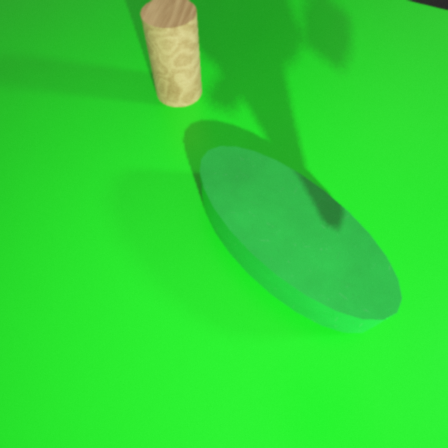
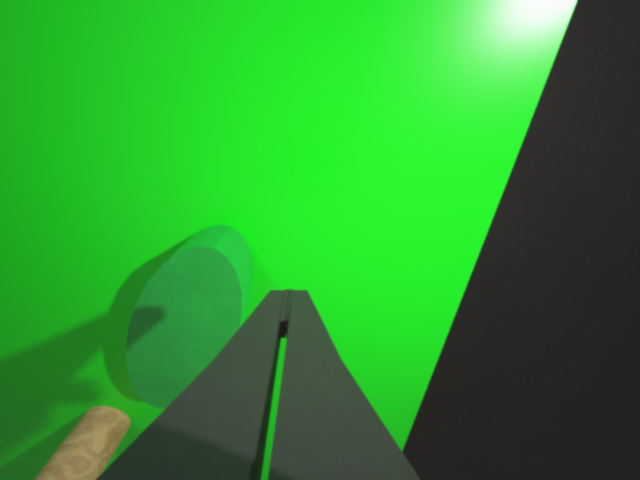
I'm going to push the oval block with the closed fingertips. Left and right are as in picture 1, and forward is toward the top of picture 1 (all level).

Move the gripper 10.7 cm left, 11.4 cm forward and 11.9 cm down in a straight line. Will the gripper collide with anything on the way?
Yes.
